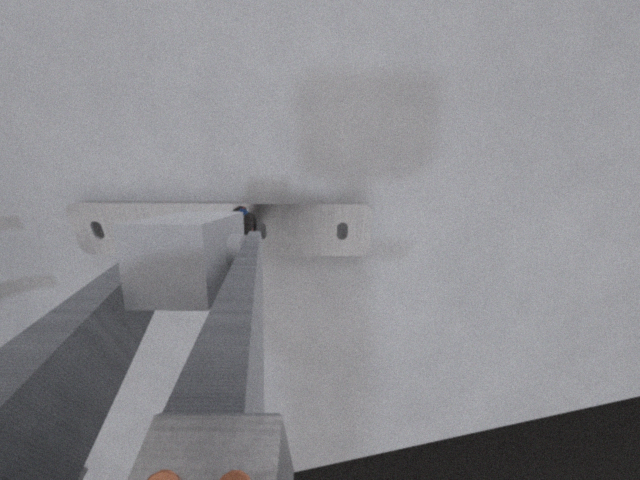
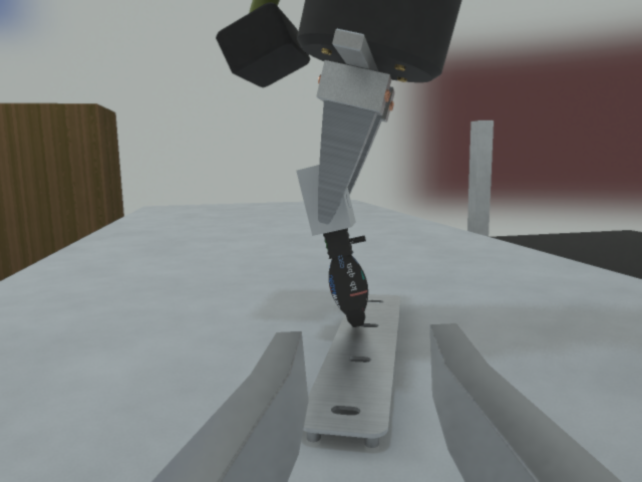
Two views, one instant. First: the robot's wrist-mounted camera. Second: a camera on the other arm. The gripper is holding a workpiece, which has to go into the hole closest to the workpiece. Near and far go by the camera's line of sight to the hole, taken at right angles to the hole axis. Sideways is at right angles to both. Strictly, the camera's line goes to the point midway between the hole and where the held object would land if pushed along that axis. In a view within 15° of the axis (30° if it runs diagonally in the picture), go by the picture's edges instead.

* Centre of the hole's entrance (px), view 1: (260, 230)
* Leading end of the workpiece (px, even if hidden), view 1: (252, 222)
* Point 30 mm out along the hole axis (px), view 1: (248, 255)
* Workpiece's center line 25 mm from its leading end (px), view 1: (239, 228)
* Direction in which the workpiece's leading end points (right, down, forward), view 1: [0.00, -0.20, 0.98]
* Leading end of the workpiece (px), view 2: (358, 325)
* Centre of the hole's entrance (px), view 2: (368, 325)
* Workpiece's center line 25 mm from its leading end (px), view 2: (347, 281)
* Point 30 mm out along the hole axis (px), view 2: (369, 271)
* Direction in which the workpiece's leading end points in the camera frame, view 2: [0.24, 0.96, 0.11]
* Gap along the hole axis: 0.9 mm
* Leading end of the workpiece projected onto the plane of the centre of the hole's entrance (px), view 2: (358, 327)
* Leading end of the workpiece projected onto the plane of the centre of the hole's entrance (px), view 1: (252, 221)
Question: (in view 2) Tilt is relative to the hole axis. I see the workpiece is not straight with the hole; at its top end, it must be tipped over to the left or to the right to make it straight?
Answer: It must be tipped to the right.
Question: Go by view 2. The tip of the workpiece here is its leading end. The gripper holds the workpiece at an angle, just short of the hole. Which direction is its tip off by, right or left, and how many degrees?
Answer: Right, 13 degrees
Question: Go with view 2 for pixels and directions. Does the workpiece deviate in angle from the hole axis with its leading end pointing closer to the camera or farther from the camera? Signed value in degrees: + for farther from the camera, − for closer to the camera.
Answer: -1
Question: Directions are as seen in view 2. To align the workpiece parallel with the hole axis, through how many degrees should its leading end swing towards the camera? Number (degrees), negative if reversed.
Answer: -1
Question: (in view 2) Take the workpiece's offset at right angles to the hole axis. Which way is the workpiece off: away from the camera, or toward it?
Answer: toward
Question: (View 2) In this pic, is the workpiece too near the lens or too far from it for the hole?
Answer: Too near
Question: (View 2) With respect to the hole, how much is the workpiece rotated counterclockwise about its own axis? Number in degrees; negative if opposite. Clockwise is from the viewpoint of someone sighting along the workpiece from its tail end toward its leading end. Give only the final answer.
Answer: 0
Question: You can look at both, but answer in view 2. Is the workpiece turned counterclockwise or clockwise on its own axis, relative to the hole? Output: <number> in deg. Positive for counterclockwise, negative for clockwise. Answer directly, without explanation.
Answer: 0
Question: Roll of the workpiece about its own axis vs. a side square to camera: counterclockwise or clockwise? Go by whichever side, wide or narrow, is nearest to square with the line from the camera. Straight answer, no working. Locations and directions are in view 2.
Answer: Clockwise
